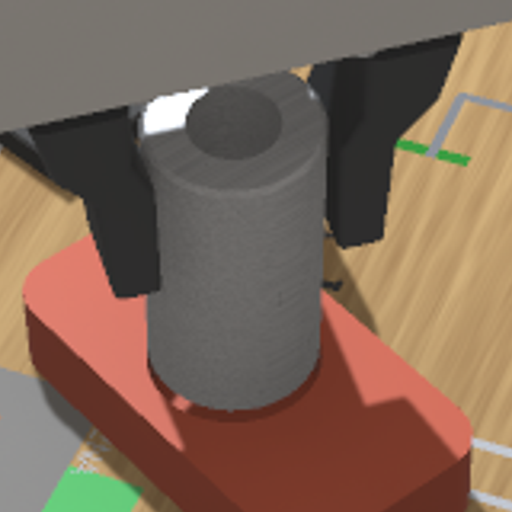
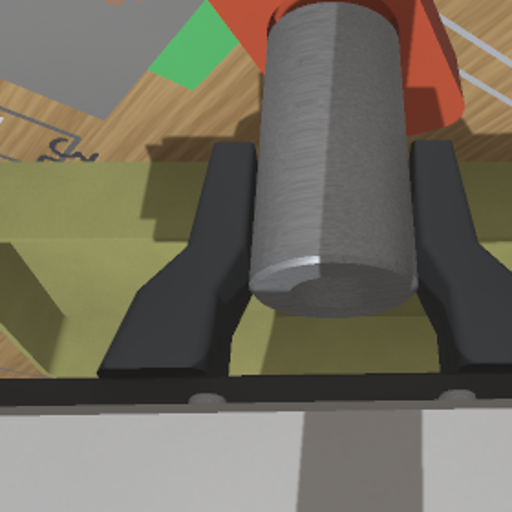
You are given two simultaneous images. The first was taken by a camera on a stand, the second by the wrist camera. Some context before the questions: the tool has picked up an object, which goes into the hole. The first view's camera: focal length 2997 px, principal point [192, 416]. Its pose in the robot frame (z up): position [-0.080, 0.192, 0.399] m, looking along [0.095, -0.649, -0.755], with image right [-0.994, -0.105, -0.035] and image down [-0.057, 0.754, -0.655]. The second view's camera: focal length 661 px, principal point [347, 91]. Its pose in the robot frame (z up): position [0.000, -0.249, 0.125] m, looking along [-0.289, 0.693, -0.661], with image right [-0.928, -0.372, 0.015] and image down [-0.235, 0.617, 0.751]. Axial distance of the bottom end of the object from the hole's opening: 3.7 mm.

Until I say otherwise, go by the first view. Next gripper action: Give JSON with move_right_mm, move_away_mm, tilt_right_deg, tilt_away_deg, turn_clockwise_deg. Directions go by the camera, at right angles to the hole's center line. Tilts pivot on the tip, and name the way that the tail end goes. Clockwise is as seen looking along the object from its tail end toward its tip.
{"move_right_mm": 0.1, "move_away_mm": -0.2, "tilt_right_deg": -1, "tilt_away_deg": 5, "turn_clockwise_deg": 0}
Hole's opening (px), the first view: [234, 355]
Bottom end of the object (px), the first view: [233, 340]
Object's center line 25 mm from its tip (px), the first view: [233, 248]
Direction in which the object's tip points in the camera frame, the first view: [0.01, 0.59, 0.81]
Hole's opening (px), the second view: [333, 36]
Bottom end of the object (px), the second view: [333, 47]
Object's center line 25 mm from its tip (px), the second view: [333, 142]
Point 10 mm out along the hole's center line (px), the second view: [333, 68]
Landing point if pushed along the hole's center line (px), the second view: [333, 36]
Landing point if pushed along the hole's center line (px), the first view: [233, 355]
